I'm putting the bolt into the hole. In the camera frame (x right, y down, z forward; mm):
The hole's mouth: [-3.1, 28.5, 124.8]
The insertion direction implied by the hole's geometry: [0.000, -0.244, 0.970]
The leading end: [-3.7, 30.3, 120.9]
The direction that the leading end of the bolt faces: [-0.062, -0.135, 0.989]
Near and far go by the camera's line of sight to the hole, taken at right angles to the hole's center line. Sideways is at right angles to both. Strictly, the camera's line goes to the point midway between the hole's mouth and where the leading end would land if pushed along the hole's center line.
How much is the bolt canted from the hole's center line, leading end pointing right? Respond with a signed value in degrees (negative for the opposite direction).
-3
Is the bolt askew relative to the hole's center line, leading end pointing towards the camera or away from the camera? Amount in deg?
Away, 7°
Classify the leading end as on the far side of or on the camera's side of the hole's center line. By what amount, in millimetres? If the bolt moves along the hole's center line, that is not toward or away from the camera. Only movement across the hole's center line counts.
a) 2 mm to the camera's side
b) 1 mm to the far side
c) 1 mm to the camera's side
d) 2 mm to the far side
b
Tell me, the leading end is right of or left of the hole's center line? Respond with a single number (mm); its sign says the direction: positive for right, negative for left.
0
